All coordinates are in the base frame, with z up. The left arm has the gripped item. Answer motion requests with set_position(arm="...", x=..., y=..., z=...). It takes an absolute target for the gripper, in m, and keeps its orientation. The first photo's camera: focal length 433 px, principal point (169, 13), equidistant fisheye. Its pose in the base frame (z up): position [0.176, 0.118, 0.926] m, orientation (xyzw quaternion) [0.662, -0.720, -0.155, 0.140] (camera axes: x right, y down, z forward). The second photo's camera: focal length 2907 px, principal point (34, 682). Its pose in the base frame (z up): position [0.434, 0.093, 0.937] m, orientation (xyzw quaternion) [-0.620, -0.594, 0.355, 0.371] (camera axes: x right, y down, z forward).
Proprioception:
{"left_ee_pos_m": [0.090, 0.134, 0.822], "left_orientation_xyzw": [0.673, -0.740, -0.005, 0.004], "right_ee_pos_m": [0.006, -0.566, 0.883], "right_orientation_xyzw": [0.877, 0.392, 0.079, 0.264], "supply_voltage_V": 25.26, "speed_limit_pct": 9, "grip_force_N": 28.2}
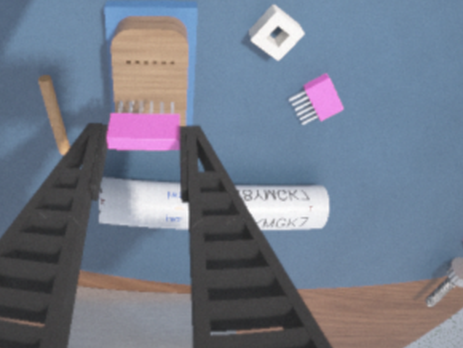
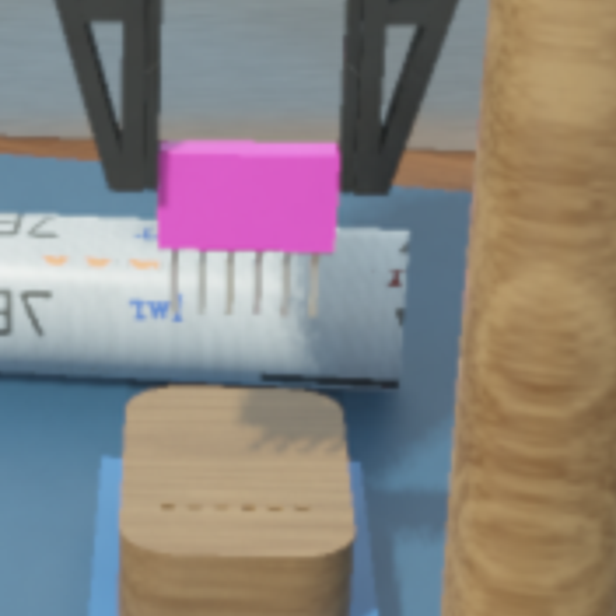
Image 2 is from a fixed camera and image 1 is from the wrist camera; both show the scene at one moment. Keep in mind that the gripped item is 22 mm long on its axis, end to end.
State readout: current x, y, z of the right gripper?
[0.006, -0.566, 0.883]

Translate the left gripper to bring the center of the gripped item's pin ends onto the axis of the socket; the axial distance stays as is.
set_position(arm="left", x=0.090, y=0.134, z=0.822)

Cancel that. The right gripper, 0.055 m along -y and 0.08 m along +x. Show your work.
Now at [0.006, -0.566, 0.883]
Move by [0.080, -0.055, 0.000]
x: 0.006 + 0.080 = 0.086
y: -0.566 - 0.055 = -0.621
z: 0.883 + 0.000 = 0.883
So: set_position(arm="right", x=0.086, y=-0.621, z=0.883)

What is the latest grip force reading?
28.2 N
